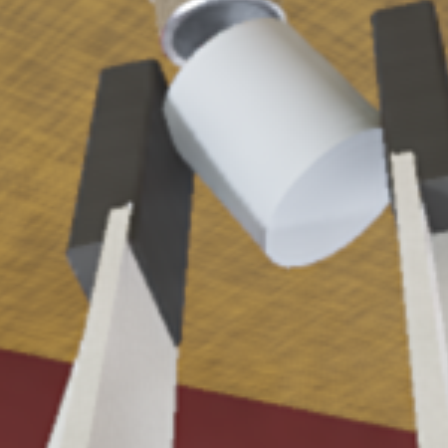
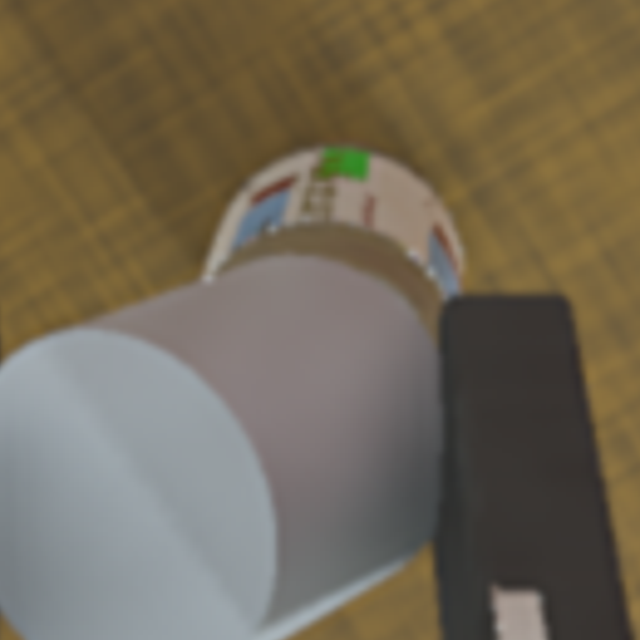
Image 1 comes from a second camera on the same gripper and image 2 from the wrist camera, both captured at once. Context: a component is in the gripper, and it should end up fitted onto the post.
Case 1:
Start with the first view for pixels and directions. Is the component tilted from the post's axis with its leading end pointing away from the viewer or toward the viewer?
away
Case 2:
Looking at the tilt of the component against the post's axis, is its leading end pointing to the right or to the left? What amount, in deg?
27° left
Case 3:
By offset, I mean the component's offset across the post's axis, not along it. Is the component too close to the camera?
No.
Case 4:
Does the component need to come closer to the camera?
Yes.
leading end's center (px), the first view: x=232, y=85
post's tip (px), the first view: x=224, y=36
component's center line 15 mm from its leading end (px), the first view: x=294, y=151
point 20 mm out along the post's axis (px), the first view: x=245, y=150
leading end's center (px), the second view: x=311, y=421
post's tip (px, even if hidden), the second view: x=310, y=415
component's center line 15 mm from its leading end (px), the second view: x=197, y=476
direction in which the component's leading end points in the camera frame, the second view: [0.53, -0.26, 0.81]
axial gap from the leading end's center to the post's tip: 7.6 mm
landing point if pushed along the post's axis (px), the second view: x=316, y=391
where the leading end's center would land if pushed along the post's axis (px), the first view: x=224, y=44
